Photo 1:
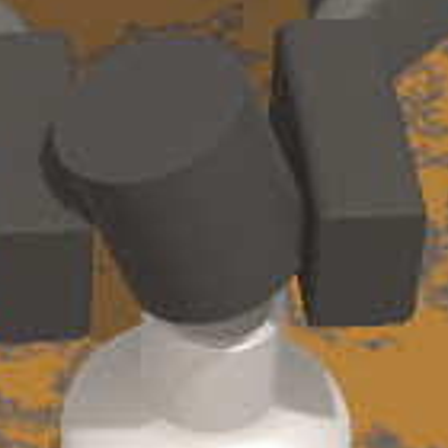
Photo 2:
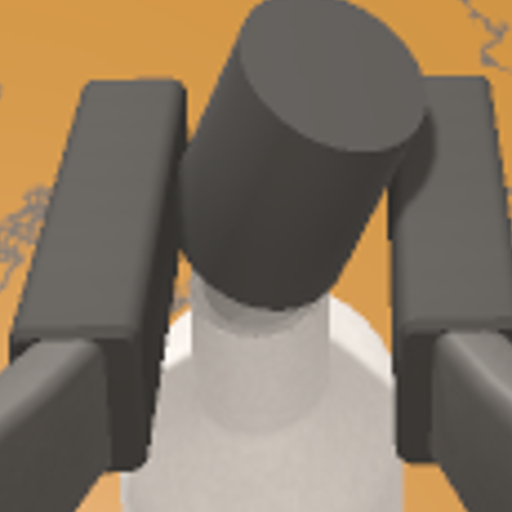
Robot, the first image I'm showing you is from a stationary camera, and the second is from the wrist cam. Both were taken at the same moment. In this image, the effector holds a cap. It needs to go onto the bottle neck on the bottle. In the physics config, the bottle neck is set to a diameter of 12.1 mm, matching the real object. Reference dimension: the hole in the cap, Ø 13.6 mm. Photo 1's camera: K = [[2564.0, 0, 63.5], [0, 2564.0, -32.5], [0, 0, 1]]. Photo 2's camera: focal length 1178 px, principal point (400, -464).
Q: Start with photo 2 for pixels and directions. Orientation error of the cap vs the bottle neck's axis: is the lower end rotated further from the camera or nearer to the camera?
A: further
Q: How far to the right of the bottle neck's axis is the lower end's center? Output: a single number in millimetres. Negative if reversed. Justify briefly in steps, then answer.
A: Lower end at (259, 220), bottle neck at (260, 274)
Gap along the axis ≈ 5.8 mm
Pushed straight on, it lands at (260, 272)
Its miss has a component of 0.2 px to the right
Scale that way ≈ 11.63 px/mm
Offset = 0.2 / 11.63 = 0.0 mm
Answer: 0.0
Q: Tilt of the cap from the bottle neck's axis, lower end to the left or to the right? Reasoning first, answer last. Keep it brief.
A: Lower end at (259, 220)
10 mm back along its center line: (300, 134)
If it were straight, that would be at (257, 126)
The difference has a component of 43.7 px to the right
At about 12.11 px/mm, that's 43.7 / 12.11 = 3.6 mm
Its top leans asin(3.6 / 10) = 21° that way, so its lower end points to the left
Answer: left
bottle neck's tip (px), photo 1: (215, 296)
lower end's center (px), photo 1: (219, 251)
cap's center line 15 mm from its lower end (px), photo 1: (159, 128)
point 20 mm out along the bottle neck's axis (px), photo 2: (256, 86)
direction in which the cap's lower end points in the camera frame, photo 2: [-0.38, 0.88, 0.28]
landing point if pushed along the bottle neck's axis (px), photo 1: (215, 298)
